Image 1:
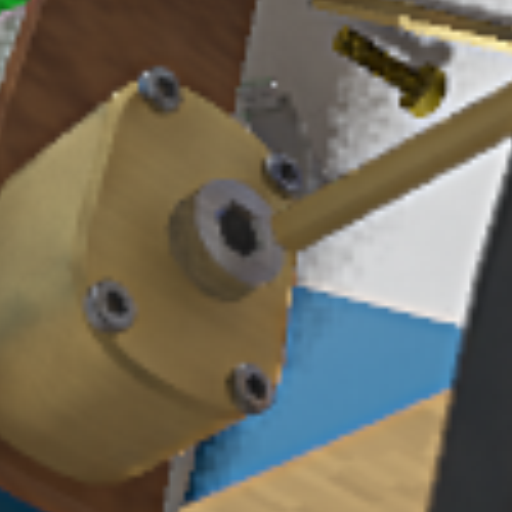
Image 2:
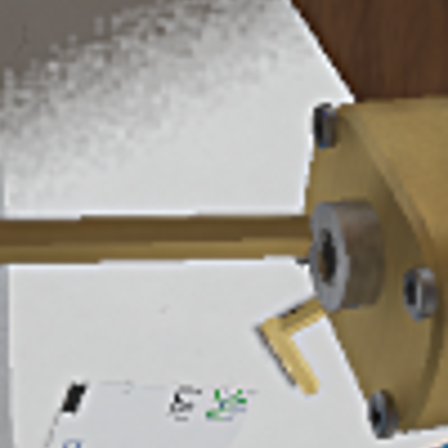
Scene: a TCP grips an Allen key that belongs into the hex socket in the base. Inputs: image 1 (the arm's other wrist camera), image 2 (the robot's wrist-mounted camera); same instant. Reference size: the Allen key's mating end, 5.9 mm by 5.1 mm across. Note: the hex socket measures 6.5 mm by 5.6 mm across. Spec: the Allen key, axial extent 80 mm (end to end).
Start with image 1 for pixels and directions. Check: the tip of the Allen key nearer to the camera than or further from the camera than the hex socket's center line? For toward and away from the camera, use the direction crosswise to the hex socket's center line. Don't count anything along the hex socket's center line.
further
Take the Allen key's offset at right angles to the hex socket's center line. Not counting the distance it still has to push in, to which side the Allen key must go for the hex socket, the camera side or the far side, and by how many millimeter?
To the camera side, 2.4 mm.
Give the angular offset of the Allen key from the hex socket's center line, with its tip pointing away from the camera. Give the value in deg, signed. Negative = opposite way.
-3
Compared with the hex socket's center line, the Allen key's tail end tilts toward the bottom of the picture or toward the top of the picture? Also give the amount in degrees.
down, 3 degrees
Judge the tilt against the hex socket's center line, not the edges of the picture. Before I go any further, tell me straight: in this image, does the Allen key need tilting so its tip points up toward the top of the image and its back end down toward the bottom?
No
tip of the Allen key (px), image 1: [284, 233]
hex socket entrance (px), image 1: [241, 230]
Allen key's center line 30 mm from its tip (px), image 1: [485, 123]
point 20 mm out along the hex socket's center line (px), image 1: [359, 154]
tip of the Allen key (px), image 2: [305, 234]
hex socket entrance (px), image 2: [326, 256]
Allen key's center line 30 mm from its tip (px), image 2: [68, 240]
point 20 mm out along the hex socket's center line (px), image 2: [173, 272]
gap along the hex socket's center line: 3.3 mm
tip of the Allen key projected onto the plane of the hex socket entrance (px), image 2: [330, 231]
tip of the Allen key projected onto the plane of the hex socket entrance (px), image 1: [266, 244]
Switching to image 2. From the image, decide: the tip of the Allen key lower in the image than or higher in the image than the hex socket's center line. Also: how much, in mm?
higher, 3.0 mm
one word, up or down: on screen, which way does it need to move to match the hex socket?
down
